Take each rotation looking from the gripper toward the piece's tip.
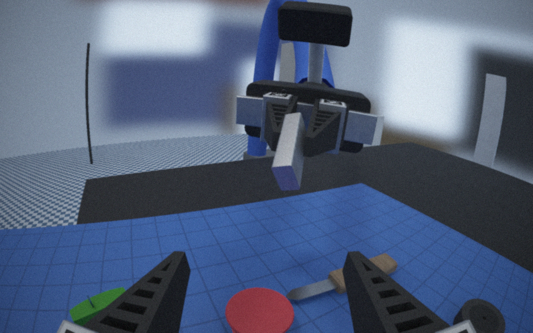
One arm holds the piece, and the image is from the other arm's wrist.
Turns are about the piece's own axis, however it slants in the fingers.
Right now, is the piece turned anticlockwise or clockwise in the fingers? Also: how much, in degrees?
clockwise, 18°
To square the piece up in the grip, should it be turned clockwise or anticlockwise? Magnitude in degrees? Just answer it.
anticlockwise, 18°
